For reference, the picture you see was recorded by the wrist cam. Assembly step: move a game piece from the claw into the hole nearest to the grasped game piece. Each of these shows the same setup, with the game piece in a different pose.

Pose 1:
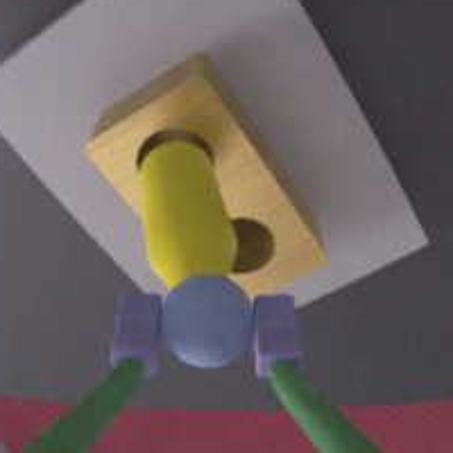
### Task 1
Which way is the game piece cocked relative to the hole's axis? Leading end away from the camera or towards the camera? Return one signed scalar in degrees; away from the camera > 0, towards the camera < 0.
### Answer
2
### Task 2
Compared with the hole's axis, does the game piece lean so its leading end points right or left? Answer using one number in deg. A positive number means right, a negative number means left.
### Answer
-9

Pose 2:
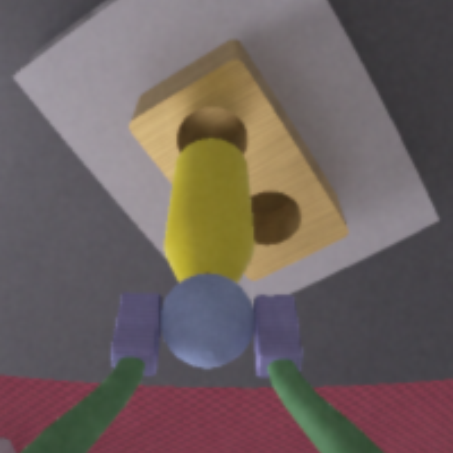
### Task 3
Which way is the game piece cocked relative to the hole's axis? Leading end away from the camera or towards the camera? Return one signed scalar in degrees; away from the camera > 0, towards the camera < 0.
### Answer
0
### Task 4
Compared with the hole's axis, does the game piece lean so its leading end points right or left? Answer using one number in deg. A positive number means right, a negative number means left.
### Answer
0

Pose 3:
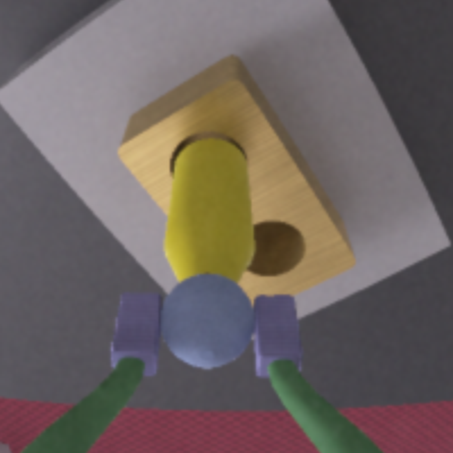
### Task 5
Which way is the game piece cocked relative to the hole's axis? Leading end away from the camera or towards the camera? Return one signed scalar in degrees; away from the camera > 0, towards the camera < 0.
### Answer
0
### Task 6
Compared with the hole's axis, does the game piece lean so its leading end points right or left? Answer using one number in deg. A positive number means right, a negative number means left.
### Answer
0
